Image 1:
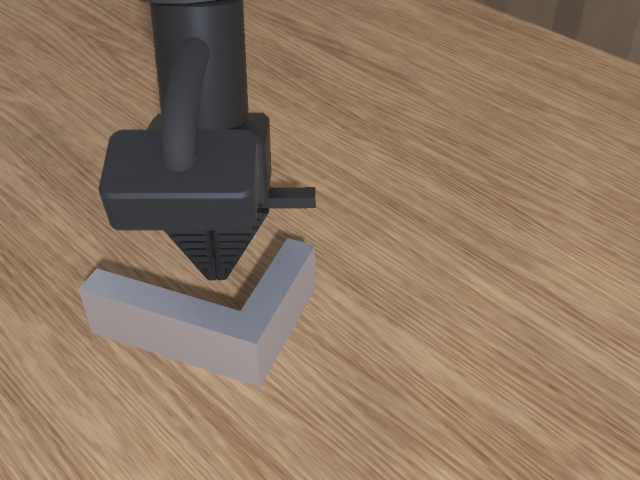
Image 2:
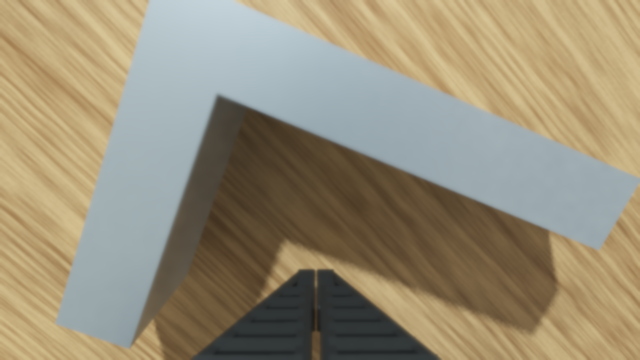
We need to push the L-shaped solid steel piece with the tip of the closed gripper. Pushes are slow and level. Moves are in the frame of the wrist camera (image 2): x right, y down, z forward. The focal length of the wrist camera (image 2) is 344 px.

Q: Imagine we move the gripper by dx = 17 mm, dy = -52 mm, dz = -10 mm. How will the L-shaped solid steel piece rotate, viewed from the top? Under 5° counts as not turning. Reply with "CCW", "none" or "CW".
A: CCW

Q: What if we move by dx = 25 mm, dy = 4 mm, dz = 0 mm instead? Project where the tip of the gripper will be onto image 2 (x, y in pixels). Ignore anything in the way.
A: [402, 294]

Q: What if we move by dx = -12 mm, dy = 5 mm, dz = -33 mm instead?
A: [248, 356]
